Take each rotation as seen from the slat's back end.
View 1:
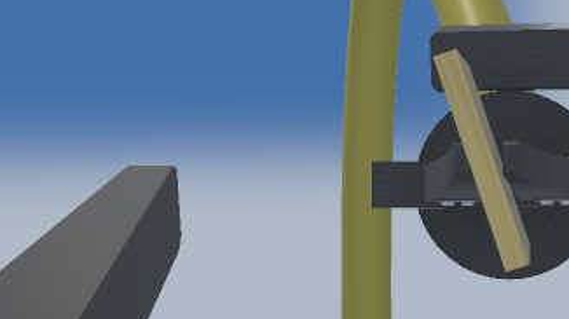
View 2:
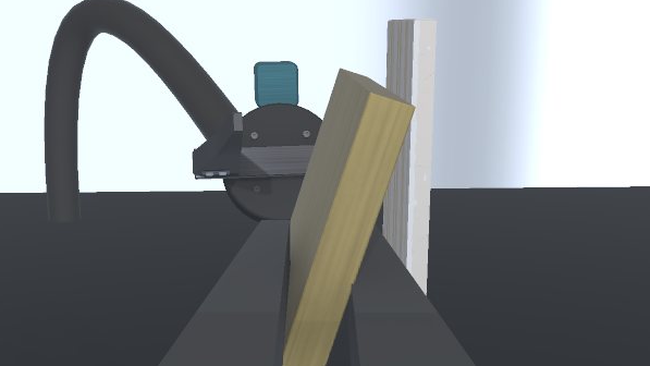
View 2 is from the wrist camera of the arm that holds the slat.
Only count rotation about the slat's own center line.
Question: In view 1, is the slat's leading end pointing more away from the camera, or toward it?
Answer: Toward

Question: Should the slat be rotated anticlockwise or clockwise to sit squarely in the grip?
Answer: Anticlockwise

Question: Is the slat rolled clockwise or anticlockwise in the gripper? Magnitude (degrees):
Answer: Clockwise, 17.8°
